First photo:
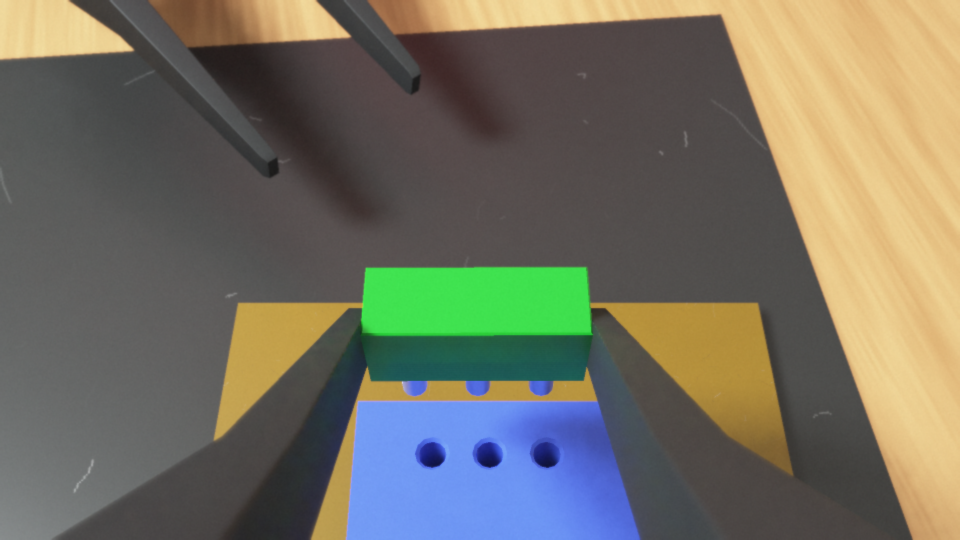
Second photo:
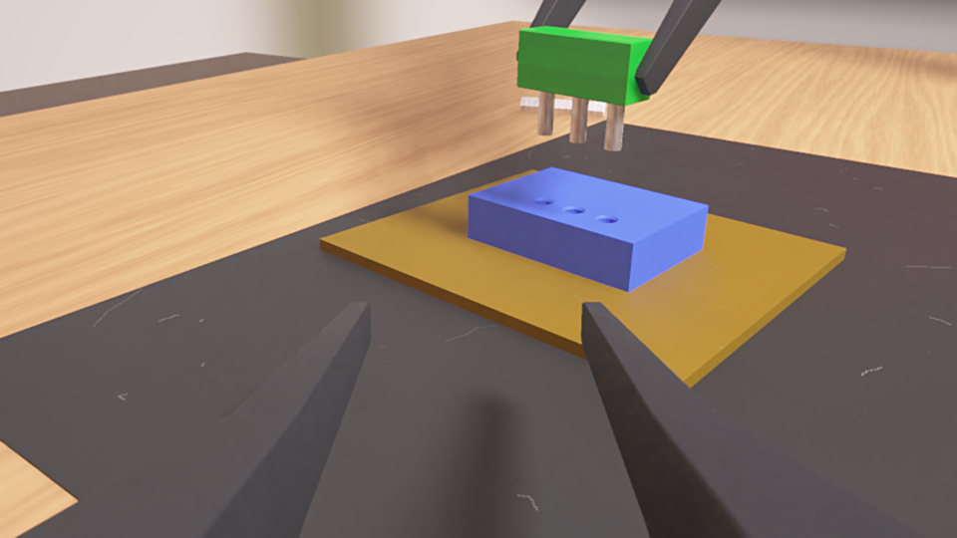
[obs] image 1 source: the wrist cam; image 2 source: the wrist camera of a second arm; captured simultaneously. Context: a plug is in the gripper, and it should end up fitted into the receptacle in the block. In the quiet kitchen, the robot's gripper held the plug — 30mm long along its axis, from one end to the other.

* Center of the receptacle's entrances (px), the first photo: [489, 453]
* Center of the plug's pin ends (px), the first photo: [477, 384]
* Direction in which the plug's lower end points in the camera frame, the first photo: [0.01, 0.56, 0.83]
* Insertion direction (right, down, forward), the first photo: [0.00, 0.56, 0.83]
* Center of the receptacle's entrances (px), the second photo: [573, 209]
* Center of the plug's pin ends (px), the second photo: [577, 141]
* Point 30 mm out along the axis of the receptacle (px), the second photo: [580, 113]
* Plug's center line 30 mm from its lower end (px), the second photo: [585, 35]
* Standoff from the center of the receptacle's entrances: 22.9 mm
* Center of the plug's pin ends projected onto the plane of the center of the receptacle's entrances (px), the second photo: [572, 215]
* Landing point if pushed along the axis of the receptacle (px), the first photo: [478, 434]
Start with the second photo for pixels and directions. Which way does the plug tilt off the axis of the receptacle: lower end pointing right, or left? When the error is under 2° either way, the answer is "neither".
neither
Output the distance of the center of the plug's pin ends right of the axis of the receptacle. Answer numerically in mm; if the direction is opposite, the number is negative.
-0.4
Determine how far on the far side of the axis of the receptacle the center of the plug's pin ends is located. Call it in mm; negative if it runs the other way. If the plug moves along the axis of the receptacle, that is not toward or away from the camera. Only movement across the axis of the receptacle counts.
-5.0
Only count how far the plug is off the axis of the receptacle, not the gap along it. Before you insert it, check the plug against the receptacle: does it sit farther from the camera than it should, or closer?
Closer
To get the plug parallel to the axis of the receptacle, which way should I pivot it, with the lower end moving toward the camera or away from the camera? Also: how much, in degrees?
0°
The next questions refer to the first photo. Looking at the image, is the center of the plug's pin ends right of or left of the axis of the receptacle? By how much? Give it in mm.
Left, 2.5 mm
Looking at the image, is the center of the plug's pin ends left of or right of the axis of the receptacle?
Left
